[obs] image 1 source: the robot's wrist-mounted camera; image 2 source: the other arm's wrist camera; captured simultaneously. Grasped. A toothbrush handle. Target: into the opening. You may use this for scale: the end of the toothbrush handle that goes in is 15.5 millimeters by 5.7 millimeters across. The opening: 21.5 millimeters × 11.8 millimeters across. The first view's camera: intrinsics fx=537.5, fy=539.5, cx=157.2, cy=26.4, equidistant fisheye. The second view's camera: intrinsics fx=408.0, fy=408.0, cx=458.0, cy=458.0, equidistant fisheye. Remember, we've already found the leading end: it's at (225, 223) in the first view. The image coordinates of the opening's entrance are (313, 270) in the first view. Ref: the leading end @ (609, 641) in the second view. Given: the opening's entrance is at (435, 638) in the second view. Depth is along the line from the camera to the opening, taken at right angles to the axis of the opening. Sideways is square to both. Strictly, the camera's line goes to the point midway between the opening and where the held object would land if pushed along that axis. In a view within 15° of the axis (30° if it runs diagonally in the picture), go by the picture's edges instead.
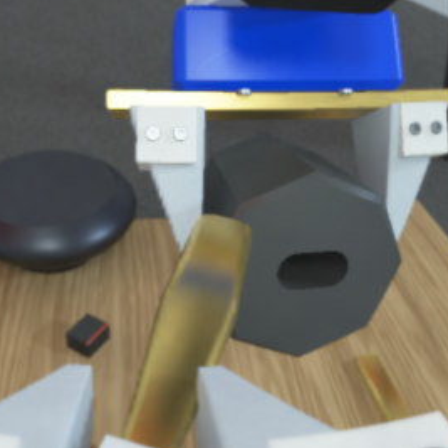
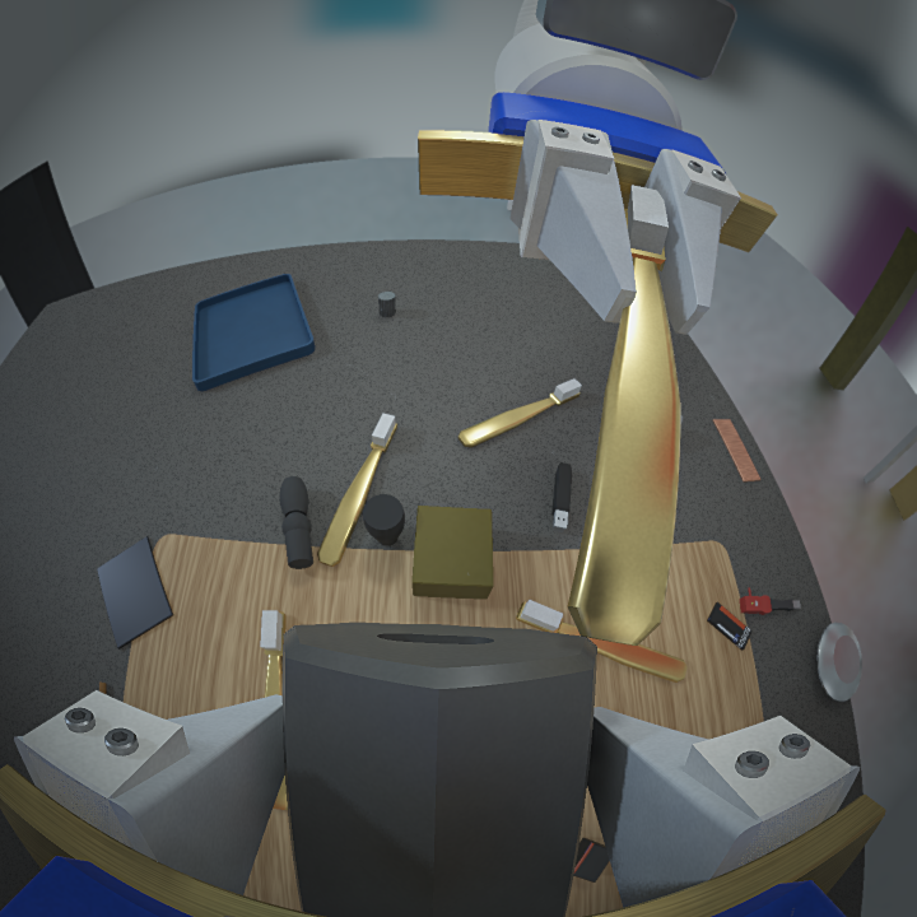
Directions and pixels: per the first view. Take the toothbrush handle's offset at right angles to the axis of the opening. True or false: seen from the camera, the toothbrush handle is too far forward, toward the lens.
True
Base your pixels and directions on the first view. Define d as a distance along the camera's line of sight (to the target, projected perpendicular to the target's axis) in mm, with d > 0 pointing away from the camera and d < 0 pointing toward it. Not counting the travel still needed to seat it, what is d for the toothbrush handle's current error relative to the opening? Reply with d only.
-27.7
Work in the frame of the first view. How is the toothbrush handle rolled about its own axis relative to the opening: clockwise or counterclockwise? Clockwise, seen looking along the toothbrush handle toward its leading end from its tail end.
clockwise
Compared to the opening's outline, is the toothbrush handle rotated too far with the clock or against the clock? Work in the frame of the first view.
with
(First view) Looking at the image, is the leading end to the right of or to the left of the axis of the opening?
left
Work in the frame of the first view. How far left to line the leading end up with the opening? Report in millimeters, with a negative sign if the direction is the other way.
-14.1
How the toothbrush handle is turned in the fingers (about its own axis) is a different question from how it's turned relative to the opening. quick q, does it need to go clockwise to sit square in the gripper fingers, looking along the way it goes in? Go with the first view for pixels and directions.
no
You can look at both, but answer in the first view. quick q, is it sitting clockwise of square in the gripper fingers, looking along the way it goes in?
yes
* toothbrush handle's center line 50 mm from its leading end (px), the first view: (192, 326)
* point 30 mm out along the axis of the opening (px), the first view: (348, 318)
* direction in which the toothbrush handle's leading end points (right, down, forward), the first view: [0.24, -0.05, 0.97]
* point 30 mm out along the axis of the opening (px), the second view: (441, 481)
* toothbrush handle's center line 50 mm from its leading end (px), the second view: (644, 377)
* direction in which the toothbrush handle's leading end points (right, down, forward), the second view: [-0.28, 0.88, -0.38]
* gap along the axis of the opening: 1.3 mm
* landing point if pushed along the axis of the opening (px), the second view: (608, 649)
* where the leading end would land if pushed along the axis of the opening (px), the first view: (224, 221)
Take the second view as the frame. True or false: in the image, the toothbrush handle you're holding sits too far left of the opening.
False
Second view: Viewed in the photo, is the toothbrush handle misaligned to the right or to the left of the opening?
Right
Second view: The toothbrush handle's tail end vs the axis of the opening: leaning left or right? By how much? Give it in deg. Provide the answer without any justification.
right, 13°
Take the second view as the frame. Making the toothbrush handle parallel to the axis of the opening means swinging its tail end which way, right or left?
left
